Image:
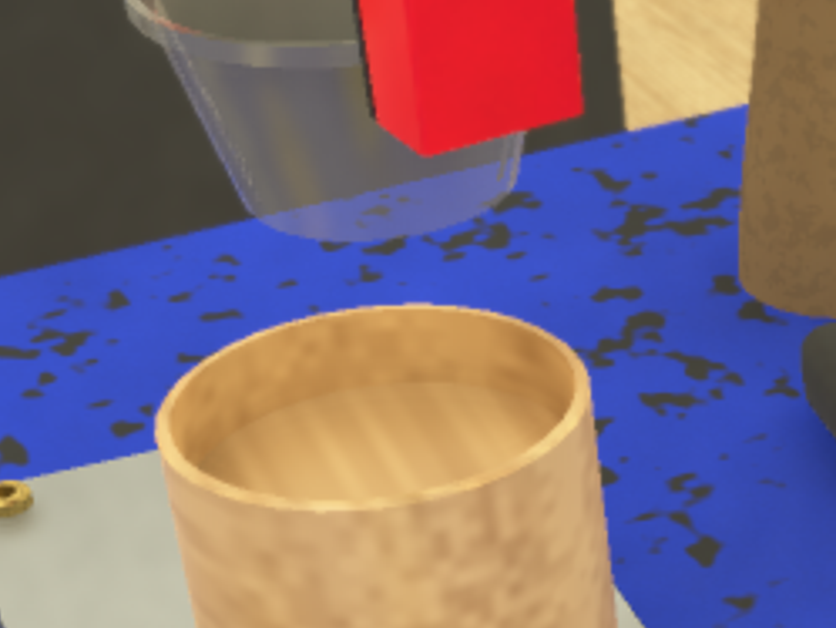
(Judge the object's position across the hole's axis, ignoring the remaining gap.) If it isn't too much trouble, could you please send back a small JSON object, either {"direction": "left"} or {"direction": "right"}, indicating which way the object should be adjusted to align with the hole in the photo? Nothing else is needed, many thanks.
{"direction": "left"}

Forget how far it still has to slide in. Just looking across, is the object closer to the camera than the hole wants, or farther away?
farther away

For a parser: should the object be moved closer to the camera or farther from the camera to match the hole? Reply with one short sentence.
It should be moved closer to the camera.

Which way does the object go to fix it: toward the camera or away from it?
Toward the camera, 2 mm.
